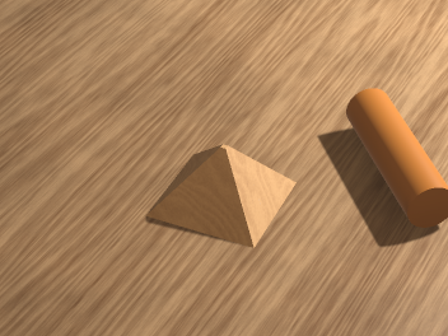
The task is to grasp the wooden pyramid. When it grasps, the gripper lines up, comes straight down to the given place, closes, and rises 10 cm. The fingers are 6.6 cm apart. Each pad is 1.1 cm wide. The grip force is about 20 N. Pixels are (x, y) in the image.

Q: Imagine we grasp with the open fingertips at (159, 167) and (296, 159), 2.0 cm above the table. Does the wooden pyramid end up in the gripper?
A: No
